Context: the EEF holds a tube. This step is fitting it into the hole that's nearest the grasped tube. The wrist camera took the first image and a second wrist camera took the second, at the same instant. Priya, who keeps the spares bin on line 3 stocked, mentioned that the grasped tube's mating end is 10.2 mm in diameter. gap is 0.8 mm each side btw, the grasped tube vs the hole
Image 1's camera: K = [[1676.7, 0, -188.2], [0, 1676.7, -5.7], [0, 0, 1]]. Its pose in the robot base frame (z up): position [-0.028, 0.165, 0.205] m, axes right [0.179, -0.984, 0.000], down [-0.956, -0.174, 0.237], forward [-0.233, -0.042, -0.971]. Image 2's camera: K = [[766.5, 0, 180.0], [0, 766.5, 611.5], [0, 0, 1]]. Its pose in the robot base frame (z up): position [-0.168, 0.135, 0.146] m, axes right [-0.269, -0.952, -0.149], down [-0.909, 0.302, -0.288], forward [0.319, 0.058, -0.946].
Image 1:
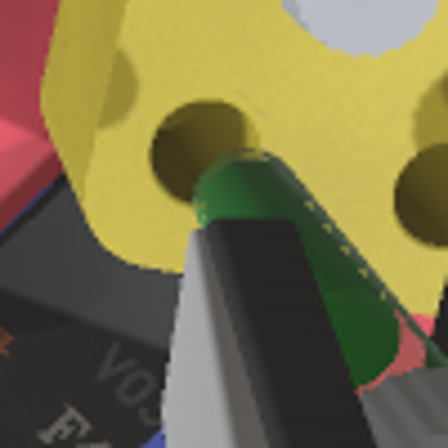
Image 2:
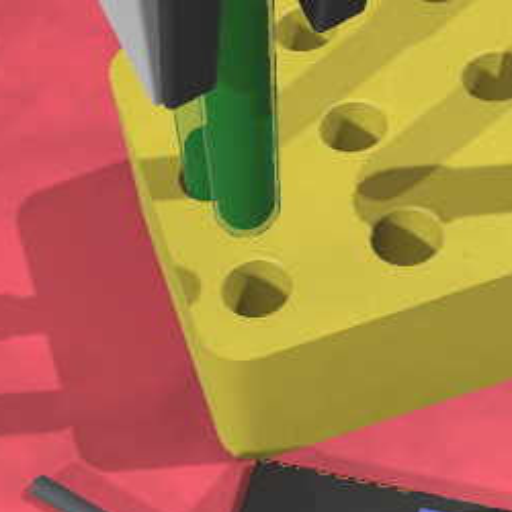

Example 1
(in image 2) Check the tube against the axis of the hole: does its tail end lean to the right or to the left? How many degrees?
0°
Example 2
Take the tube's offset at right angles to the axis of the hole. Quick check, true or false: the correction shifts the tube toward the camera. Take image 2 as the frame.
True
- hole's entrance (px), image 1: x=206, y=153
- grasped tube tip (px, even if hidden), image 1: x=243, y=194
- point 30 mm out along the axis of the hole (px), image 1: x=283, y=264
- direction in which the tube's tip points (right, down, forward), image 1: [0.00, -0.24, 0.97]
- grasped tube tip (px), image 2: x=247, y=213
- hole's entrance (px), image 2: x=256, y=286
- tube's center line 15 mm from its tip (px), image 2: x=240, y=126
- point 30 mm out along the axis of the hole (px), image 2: x=243, y=134
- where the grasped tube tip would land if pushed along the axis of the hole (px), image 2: x=253, y=282
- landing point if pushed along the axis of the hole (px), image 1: x=207, y=143
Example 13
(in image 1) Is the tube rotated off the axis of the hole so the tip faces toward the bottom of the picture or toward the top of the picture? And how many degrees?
0°
